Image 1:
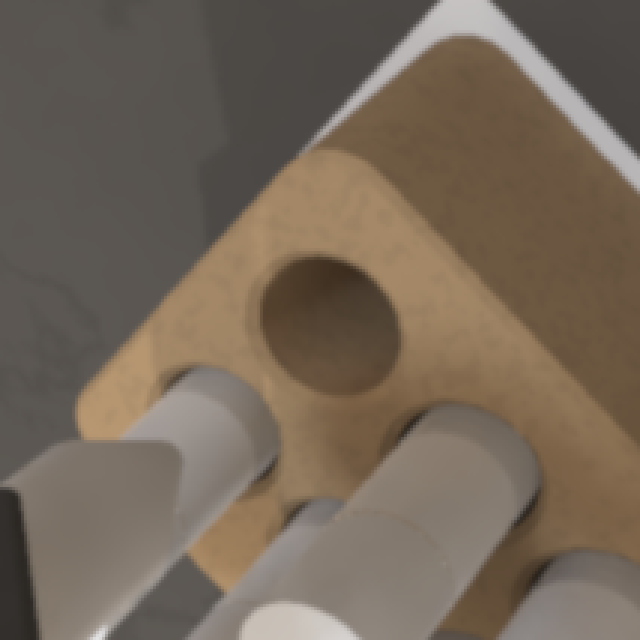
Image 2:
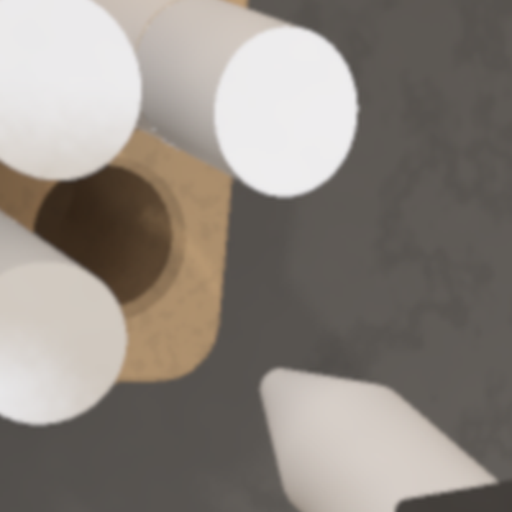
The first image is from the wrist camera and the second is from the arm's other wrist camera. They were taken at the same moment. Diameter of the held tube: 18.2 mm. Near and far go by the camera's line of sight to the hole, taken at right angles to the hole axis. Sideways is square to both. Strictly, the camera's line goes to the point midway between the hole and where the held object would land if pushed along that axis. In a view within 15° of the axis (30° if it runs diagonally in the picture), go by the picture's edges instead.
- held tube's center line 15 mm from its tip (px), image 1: (102, 512)
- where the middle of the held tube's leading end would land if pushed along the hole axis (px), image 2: (126, 282)

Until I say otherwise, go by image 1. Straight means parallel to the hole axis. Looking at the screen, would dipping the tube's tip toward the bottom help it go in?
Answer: No

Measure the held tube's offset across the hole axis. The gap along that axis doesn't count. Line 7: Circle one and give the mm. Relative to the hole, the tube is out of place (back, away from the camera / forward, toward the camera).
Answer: Forward, toward the camera, 6 mm

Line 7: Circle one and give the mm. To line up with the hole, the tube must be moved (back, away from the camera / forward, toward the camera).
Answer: Back, away from the camera, 6 mm
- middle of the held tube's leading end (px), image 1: (165, 458)
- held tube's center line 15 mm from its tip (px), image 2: (341, 445)
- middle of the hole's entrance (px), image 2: (109, 241)
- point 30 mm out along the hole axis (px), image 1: (210, 446)
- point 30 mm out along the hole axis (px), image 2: (210, 307)
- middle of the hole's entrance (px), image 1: (323, 333)
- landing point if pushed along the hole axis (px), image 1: (335, 292)

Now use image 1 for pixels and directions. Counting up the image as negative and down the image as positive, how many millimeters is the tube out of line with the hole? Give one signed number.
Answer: -3 mm

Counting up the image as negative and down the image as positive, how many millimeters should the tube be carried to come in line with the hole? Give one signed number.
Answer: +3 mm

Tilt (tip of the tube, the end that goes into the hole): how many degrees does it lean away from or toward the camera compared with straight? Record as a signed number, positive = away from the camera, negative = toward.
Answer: 9°

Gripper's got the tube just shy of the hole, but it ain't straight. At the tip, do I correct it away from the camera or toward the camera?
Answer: Toward
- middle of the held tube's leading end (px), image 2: (276, 384)
